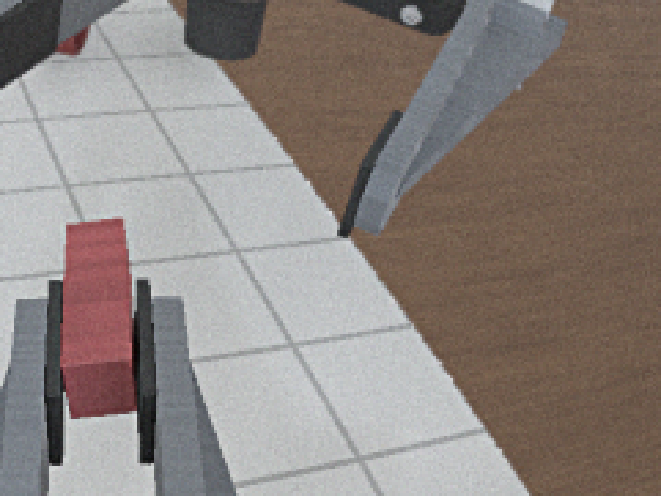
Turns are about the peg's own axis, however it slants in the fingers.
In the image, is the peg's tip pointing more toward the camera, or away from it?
away
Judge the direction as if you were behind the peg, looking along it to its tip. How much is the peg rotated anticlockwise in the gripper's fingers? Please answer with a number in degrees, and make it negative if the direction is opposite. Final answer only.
7
